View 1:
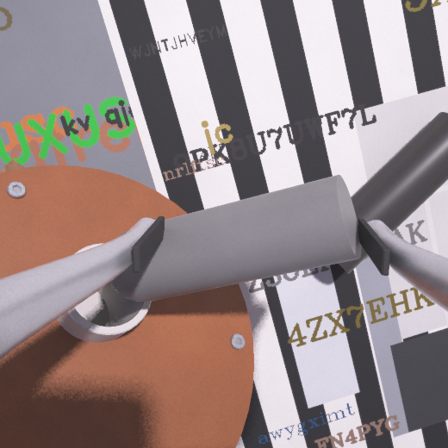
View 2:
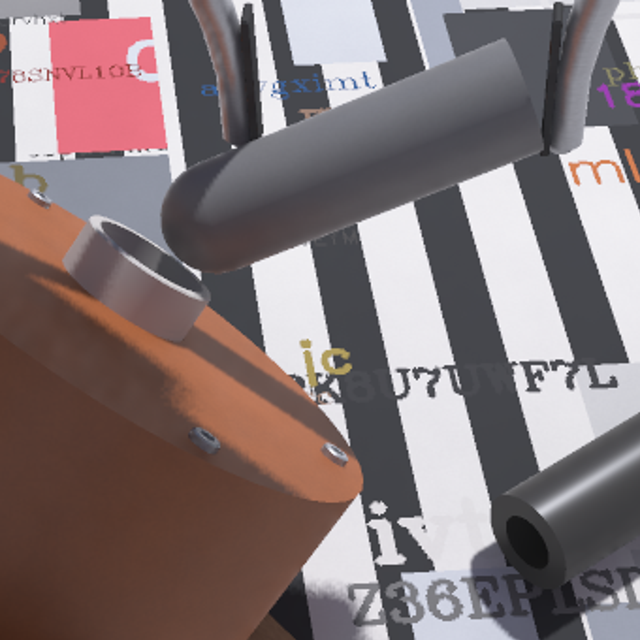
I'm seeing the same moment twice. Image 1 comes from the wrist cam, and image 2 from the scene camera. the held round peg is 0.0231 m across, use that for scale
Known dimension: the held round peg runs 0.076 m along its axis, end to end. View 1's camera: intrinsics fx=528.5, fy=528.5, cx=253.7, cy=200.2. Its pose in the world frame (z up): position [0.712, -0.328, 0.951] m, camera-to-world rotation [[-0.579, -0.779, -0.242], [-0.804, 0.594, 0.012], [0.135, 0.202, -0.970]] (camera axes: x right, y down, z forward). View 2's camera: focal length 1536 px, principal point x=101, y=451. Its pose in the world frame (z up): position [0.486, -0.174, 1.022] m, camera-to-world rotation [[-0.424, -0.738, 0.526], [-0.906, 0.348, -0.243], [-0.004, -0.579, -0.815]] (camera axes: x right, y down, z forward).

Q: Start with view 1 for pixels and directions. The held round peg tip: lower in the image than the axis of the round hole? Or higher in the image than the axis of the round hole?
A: Higher
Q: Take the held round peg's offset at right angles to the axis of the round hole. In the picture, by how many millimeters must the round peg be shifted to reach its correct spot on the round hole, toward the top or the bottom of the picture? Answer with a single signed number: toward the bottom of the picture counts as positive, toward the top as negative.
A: +4.0 mm
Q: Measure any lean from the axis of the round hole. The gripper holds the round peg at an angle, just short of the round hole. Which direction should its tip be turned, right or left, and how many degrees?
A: Right, 34 degrees
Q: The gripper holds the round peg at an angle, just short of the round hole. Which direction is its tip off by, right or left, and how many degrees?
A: Left, 34 degrees
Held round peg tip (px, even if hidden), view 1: x=114, y=270
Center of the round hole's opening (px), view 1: x=108, y=287
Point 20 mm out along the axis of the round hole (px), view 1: x=132, y=266
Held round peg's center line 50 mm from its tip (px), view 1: x=261, y=236
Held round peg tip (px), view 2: x=165, y=237
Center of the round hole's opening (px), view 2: x=151, y=256
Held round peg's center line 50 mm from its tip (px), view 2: x=397, y=145
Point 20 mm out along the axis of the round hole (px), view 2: x=206, y=174
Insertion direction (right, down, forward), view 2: [-0.54, 0.78, 0.30]
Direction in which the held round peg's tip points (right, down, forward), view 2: [-0.91, 0.33, 0.24]
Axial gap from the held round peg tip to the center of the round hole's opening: 4.2 mm
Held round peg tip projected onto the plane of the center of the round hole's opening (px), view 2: x=154, y=254
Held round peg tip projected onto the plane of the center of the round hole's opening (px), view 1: x=109, y=275
